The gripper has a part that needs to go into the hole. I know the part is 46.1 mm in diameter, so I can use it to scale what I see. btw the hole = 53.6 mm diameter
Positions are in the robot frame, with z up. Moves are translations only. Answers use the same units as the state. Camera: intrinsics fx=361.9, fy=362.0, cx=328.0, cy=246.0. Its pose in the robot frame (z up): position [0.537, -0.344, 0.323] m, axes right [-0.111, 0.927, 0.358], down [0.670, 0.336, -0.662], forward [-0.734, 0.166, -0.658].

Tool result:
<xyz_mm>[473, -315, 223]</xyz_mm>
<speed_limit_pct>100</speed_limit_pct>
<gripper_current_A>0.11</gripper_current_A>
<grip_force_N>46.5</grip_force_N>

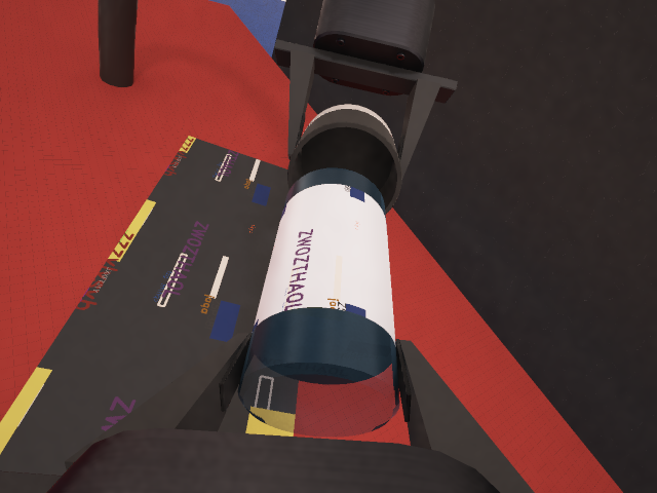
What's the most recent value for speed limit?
100%

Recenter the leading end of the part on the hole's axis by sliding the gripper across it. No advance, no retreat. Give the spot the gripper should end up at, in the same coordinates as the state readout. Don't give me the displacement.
[472, -314, 229]
